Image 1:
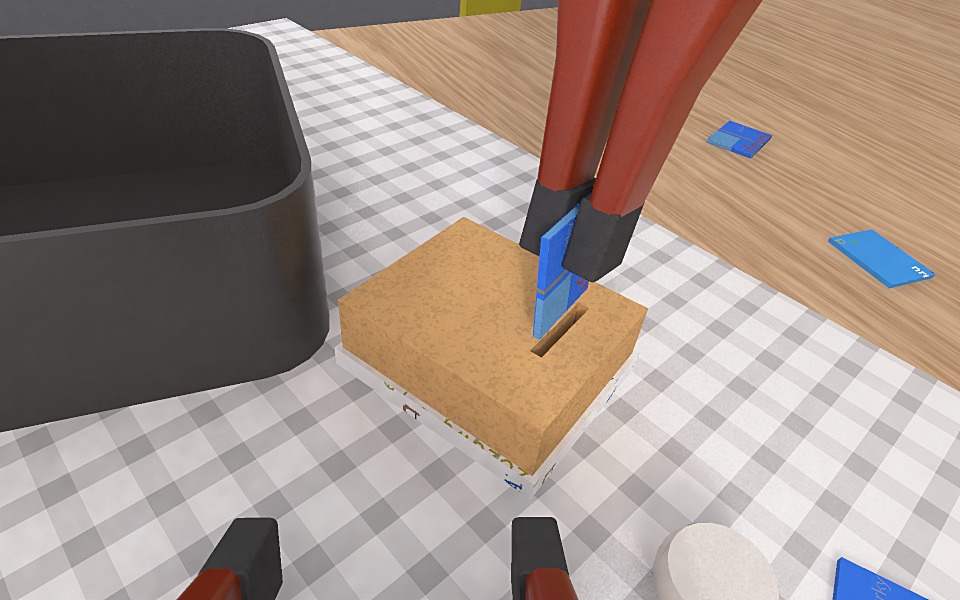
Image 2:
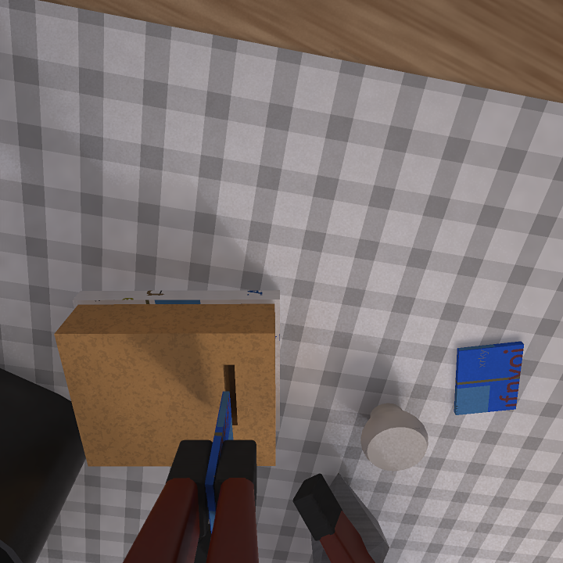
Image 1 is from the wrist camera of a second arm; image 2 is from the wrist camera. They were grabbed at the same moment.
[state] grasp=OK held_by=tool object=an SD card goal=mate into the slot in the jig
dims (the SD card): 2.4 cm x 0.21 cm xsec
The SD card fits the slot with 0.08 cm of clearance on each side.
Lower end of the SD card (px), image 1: x=561, y=311
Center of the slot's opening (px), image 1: x=560, y=328
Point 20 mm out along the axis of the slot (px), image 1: x=574, y=272
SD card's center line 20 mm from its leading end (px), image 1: x=568, y=253
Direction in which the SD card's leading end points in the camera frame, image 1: [0.01, 0.71, 0.70]
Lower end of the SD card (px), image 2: x=228, y=418
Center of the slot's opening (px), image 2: x=230, y=396
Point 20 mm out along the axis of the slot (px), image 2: x=224, y=441
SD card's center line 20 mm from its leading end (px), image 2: x=219, y=473
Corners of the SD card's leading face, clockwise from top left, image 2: x=222, y=390, x=229, y=391, x=233, y=444, x=227, y=444
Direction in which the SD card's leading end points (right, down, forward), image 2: [0.04, -0.51, 0.86]
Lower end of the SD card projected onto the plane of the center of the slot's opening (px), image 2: x=230, y=401
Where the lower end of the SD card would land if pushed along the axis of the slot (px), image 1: x=556, y=333
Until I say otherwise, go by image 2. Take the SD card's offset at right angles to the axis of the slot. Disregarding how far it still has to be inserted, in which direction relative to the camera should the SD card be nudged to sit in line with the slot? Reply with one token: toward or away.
toward
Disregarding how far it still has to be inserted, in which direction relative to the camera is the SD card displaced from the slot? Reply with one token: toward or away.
away
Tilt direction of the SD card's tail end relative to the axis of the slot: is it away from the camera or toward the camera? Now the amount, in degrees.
5.2 degrees away
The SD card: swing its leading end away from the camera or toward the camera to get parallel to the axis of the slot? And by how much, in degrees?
5.2 degrees away
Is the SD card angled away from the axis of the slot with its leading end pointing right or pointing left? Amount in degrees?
1.5 degrees right
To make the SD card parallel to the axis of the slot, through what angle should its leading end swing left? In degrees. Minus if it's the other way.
+1.5
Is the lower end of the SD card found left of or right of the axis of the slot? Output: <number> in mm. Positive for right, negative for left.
+0.3
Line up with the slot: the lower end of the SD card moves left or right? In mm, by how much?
0.3 mm left
